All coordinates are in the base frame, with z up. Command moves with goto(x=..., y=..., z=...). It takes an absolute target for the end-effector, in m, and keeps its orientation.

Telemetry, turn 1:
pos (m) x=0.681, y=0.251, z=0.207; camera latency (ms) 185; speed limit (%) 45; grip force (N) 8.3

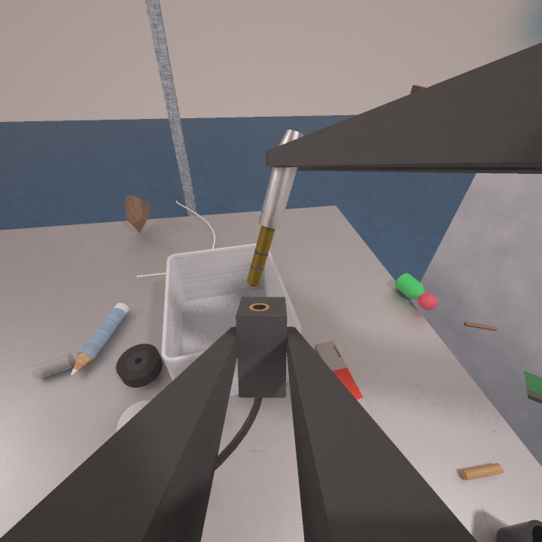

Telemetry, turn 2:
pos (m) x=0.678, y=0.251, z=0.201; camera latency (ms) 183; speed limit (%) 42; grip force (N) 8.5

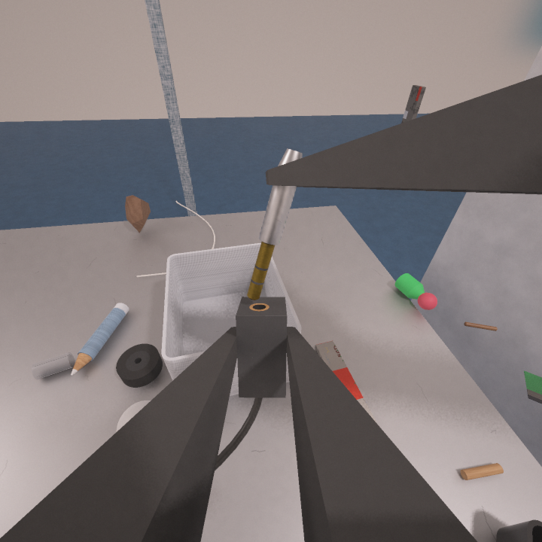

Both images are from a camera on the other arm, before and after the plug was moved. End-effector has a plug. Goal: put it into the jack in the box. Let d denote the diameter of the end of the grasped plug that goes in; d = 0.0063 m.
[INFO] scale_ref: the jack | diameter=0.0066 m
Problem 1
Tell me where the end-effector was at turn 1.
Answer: x=0.681, y=0.251, z=0.207

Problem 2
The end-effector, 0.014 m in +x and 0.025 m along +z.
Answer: goto(x=0.692, y=0.251, z=0.226)

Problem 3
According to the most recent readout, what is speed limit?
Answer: 42%
